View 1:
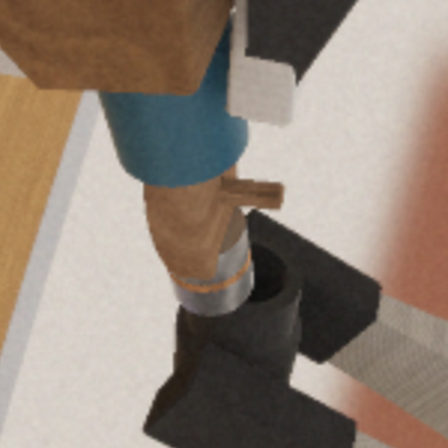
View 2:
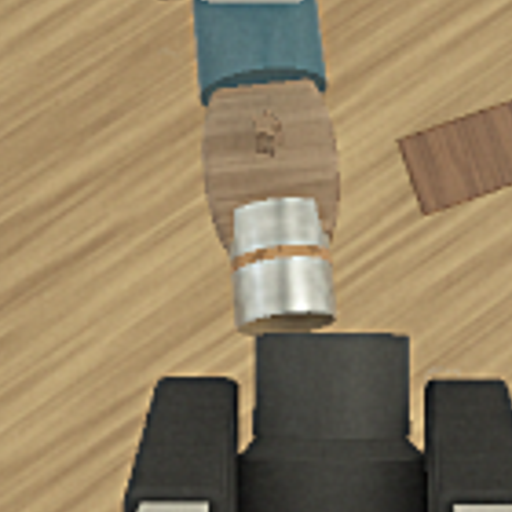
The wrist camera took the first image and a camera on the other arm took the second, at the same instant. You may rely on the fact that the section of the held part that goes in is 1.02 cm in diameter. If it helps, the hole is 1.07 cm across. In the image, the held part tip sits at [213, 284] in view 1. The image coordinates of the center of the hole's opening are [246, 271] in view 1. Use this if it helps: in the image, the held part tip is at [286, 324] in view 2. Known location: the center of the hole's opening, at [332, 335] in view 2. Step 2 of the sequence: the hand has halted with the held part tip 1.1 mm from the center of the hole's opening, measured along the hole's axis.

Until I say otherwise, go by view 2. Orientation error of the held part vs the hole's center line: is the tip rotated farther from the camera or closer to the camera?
Closer

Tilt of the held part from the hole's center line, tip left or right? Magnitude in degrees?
Right, 7 degrees

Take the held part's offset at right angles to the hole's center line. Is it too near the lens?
No

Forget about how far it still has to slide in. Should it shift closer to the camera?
Yes

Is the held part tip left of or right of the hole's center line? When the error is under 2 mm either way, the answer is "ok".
Left

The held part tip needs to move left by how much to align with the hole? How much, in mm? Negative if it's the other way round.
-4
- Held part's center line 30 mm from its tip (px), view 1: [172, 93]
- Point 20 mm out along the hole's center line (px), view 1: [263, 148]
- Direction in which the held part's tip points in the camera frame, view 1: [0.20, 0.62, 0.76]
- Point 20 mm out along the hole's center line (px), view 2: [333, 125]
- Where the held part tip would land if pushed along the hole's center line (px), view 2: [286, 337]
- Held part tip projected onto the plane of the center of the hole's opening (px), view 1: [213, 290]

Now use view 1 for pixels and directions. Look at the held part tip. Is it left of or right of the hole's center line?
Left
